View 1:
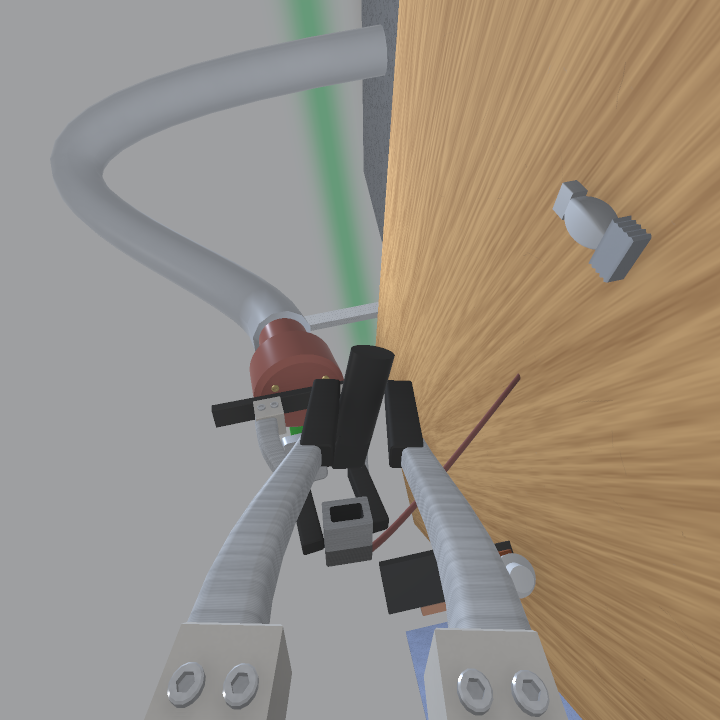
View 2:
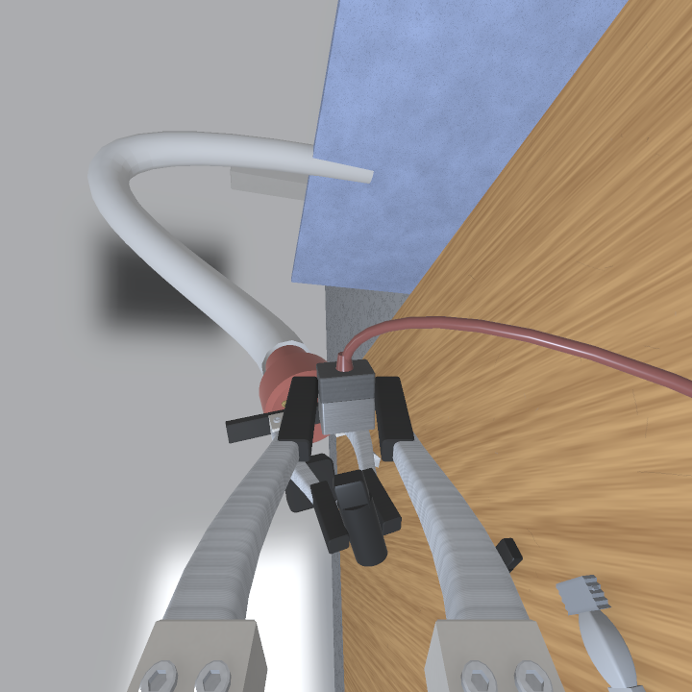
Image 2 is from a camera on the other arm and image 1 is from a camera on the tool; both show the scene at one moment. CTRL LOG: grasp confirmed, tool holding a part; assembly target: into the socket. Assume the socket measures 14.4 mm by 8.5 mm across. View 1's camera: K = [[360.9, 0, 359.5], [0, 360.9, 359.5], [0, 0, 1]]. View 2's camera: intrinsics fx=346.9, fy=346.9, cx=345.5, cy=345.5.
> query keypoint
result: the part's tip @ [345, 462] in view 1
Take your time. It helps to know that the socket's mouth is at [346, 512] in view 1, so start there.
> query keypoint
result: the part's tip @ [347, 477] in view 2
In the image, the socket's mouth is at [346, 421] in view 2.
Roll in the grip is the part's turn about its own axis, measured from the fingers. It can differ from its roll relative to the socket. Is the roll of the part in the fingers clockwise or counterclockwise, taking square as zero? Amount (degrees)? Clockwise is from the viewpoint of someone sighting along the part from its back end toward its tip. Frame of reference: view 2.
counterclockwise, 18°
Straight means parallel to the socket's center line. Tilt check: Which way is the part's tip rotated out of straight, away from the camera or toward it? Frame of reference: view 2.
The tip is rotated 2° toward the camera.
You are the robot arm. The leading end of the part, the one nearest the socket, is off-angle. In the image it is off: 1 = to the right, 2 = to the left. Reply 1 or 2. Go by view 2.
2
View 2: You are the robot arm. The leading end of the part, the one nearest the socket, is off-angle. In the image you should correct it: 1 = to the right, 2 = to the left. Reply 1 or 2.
1
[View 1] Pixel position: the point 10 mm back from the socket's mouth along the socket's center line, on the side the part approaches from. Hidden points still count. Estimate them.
[346, 495]
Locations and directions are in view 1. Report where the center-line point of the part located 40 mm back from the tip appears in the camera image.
[367, 375]
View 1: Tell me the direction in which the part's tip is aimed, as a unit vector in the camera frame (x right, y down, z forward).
[-0.21, 0.89, 0.39]
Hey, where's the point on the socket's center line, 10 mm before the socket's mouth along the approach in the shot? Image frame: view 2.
[346, 442]
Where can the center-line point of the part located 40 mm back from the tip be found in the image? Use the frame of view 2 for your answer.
[367, 541]
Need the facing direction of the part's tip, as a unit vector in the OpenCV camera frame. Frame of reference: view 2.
[-0.24, -0.90, -0.36]
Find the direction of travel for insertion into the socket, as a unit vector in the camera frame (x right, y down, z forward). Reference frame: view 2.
[-0.02, -0.94, -0.34]
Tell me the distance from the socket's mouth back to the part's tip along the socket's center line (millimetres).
28 mm
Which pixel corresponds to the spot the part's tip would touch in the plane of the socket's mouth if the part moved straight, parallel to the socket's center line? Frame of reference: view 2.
[346, 421]
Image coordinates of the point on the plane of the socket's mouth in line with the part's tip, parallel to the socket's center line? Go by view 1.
[346, 512]
